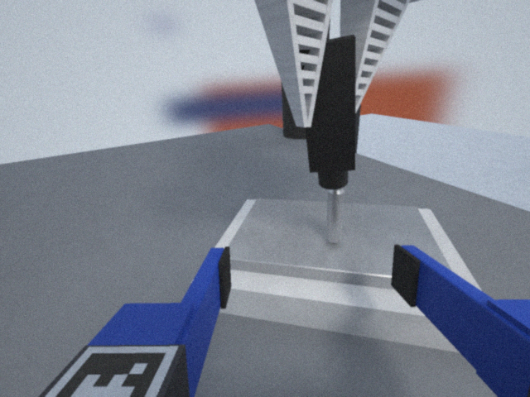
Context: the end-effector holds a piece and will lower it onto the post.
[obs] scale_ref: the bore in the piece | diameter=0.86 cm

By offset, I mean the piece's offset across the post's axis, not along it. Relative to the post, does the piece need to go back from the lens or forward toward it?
Back from the lens, 9.4 mm.
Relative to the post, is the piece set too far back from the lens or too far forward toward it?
Too far forward toward the lens, 9.4 mm.
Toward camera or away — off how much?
9.4 mm toward the camera.
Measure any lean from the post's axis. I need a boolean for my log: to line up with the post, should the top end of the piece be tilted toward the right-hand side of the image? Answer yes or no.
yes
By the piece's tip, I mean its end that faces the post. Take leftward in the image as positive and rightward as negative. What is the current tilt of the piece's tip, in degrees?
-5°
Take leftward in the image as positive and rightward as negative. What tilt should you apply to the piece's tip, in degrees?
5°
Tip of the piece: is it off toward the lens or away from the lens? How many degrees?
Away from the lens, 8°
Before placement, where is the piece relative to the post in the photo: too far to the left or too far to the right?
It's too far to the left.
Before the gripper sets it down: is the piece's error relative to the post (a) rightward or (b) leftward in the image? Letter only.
b
